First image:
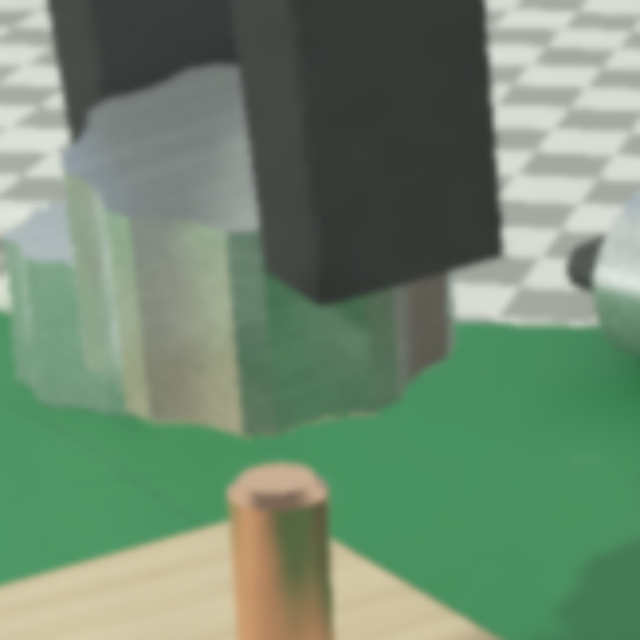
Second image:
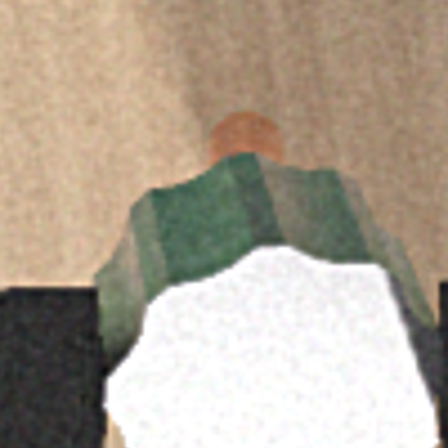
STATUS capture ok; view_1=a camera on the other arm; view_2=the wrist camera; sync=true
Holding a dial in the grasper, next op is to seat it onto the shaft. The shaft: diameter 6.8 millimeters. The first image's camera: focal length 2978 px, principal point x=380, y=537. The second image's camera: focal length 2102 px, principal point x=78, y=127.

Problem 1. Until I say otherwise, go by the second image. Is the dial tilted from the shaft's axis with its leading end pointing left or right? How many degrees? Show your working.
Leading end at x=248, y=292
10 mm back along its center line: x=269, y=362
If it were straight, that would be at x=249, y=353
The difference has a component of 19.9 px right
At about 13.87 px/mm, that's 19.9 / 13.87 = 1.4 mm
Its tail end leans asin(1.4 / 10) = 8° that way, so its leading end points left
Answer: left, 8°

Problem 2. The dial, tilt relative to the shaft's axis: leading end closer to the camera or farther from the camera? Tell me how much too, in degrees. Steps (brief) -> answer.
Leading end at x=248, y=292
10 mm back along its center line: x=269, y=362
If it were straight, that would be at x=249, y=353
The difference has a component of 10.3 px farther from the camera
At about 12.28 px/mm, that's 10.3 / 12.28 = 0.8 mm
Its tail end leans asin(0.8 / 10) = 5° that way, so its leading end points closer to the camera
Answer: closer, 5°

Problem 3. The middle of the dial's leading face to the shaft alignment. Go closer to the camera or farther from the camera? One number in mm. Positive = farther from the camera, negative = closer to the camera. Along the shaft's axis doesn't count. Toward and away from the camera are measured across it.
0.0
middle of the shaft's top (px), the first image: x=277, y=478
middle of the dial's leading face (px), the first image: x=270, y=341
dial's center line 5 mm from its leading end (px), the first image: x=265, y=274
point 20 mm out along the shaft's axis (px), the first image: x=261, y=191
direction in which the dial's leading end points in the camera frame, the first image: [0.05, 0.83, 0.55]
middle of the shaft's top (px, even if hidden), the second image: x=246, y=238
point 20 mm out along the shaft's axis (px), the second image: x=247, y=355
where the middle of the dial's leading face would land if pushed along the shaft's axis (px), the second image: x=248, y=238
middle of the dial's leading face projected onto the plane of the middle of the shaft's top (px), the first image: x=277, y=478
